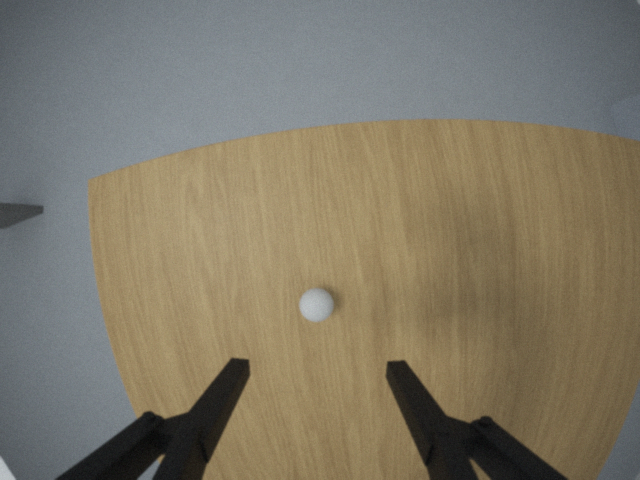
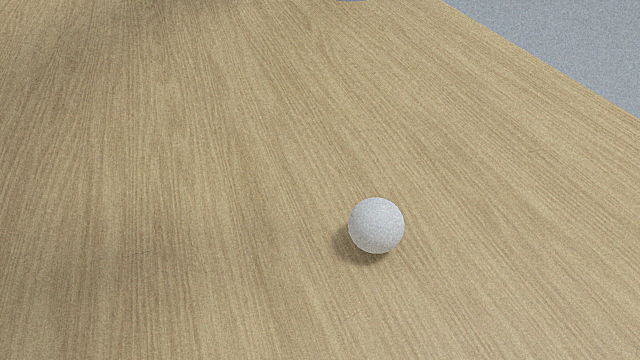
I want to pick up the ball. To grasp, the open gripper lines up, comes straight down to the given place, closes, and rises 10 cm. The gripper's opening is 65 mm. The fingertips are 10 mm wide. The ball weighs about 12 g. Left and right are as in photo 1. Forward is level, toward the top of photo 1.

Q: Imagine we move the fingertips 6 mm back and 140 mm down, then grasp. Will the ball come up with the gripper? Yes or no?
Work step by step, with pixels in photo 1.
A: Open fingertips: (284, 305) and (352, 306)
Their height above the table: 29 mm
Way in: clear.
The fingers overlap it by 4 mm from their tips.
They meet a corner or a slope.
That's too steep for friction to hold.
Answer: No
